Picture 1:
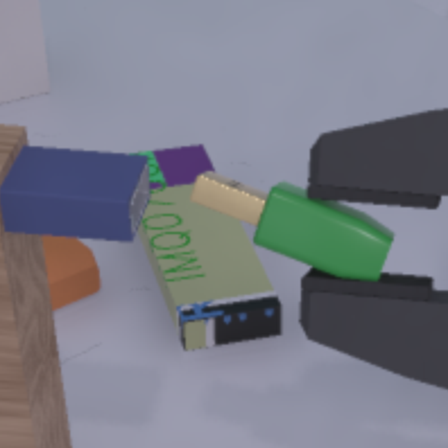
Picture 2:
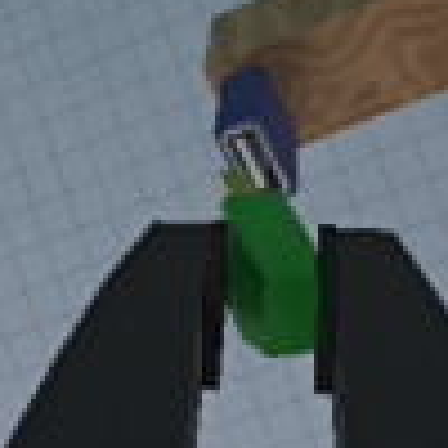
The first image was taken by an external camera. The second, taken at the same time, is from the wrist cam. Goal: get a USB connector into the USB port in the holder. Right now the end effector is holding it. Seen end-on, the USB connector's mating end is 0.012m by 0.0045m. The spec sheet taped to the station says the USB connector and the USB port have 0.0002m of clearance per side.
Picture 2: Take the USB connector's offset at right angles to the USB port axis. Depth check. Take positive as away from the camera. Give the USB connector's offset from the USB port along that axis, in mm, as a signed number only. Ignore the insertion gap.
+2.0
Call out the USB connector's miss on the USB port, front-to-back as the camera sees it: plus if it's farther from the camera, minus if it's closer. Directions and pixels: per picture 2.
+2.0 mm
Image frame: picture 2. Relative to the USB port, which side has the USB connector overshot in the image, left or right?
Left
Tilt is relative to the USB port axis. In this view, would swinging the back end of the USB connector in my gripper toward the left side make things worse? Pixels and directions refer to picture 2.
No
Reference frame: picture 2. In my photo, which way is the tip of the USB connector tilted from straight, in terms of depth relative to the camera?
Away from the camera
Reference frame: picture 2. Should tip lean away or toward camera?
toward
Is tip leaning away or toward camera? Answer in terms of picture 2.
away
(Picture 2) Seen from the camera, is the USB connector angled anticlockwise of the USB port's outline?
No
